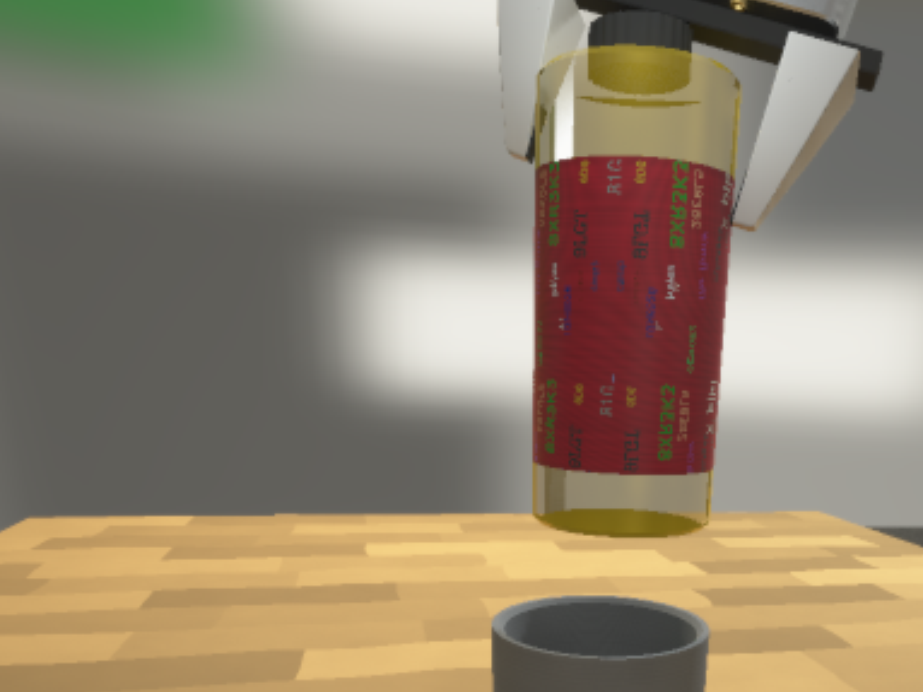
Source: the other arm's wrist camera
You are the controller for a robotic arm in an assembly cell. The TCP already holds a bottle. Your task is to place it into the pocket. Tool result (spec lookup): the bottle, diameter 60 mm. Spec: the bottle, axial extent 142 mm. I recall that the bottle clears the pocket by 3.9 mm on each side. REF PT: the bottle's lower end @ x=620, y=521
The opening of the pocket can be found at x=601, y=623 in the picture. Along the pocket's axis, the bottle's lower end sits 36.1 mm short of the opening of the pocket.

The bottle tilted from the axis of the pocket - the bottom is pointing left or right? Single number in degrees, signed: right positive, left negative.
0

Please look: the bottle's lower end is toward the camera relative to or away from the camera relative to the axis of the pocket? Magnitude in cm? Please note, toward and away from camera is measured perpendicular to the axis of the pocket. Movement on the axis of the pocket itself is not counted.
Hard to tell from this view: probably between 0.30 cm toward and 1.00 cm away. I'd look again from closer, or from another side.

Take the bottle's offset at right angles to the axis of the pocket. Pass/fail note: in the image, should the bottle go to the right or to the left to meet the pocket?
To the left

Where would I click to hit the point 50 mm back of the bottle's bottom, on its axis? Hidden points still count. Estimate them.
x=627, y=367

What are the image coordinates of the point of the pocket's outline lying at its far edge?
x=602, y=598

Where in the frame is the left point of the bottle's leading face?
x=538, y=518

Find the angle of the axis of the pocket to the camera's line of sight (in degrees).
73 deg

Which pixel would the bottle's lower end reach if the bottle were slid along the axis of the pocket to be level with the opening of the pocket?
x=616, y=623

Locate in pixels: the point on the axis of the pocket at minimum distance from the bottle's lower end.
x=604, y=521

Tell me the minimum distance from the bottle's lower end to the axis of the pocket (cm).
0.54 cm
